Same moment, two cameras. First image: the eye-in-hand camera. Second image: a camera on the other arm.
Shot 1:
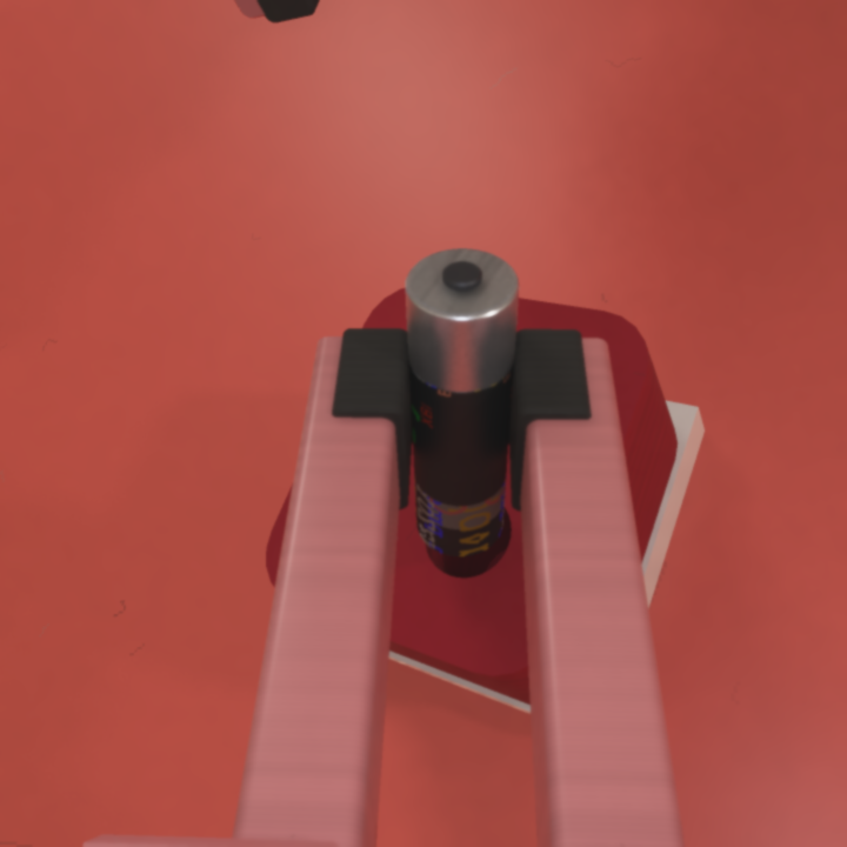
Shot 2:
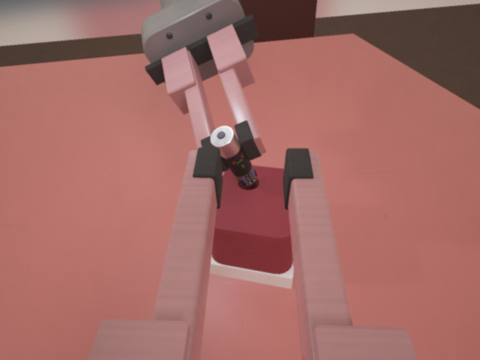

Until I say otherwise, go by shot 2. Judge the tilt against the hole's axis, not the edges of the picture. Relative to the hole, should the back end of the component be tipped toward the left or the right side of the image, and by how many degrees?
Toward the right side, 16.2 degrees
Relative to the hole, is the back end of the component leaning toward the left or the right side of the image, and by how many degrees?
Toward the left side, 16.2 degrees
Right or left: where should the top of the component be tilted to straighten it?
right
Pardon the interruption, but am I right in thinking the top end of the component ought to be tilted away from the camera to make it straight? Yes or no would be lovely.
Yes
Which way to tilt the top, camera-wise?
Away from the camera.
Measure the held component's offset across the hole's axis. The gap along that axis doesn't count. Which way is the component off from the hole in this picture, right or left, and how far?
Left, 1 mm
